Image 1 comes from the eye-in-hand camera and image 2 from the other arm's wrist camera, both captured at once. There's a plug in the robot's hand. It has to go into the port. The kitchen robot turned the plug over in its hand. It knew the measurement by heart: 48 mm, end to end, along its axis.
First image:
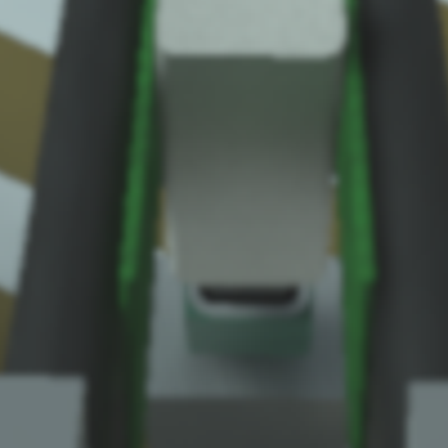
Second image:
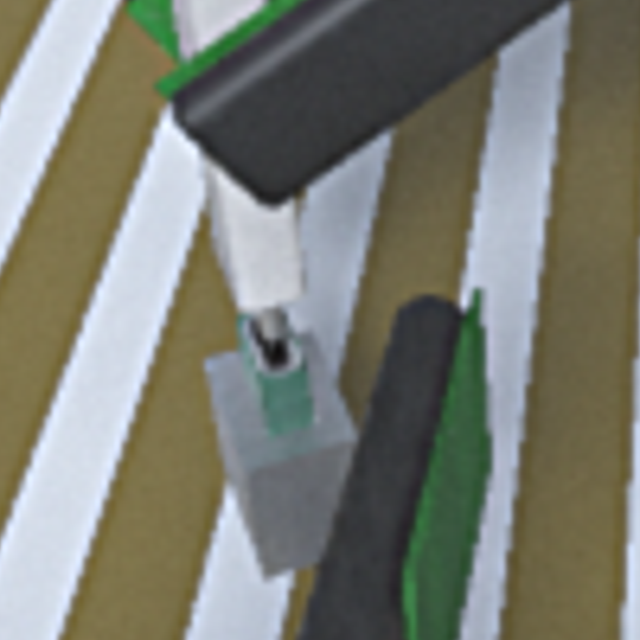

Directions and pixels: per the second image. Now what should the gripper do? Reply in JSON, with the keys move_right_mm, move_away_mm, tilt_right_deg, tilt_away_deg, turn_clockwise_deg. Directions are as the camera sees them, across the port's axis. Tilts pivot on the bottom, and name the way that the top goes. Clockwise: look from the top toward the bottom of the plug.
{"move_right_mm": -0.1, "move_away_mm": 0.1, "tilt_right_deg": 0, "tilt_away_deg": 0, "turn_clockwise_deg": 0}

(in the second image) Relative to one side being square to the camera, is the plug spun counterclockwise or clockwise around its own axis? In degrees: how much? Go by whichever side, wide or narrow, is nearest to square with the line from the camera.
Hard to tell from this view: somewhere between 2 degrees counterclockwise and 32 degrees counterclockwise. I'd look again from closer, or from another side.
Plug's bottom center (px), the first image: (248, 272)
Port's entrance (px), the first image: (248, 288)
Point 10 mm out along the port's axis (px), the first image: (248, 245)
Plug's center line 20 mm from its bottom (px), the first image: (249, 178)
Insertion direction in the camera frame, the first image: [0.01, 0.56, 0.83]
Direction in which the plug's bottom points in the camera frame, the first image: [0.01, 0.56, 0.83]
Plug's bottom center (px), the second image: (268, 317)
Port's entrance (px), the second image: (271, 342)
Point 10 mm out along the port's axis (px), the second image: (261, 279)
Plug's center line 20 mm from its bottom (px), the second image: (247, 181)
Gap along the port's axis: 4.1 mm
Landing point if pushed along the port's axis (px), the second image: (272, 342)
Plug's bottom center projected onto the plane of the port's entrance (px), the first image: (248, 289)
